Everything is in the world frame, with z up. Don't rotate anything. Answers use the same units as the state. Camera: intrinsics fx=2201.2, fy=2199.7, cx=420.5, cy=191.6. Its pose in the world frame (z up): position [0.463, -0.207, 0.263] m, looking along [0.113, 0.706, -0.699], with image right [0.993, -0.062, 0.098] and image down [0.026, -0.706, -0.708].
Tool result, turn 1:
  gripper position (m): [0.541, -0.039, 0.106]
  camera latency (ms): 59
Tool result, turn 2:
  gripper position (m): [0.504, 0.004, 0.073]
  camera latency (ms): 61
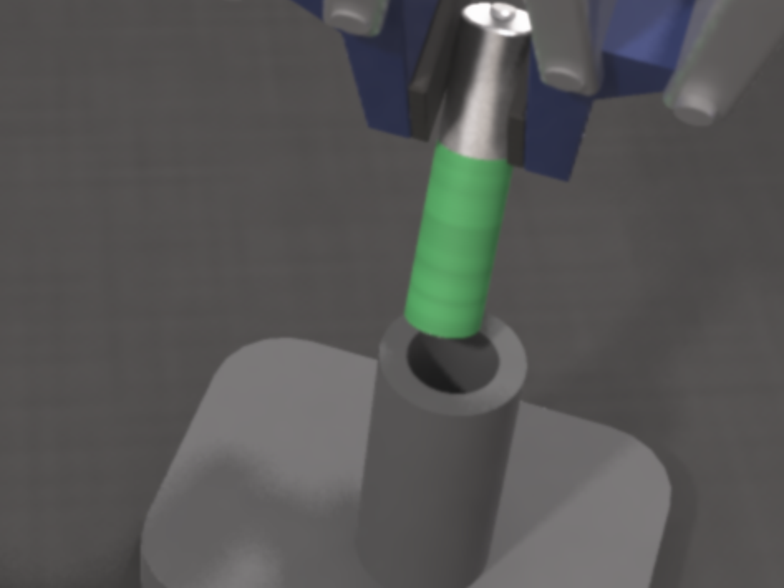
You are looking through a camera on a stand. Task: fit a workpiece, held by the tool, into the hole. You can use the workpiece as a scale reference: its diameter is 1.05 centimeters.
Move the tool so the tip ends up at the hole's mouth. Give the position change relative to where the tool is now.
[0.002, -0.003, -0.004]
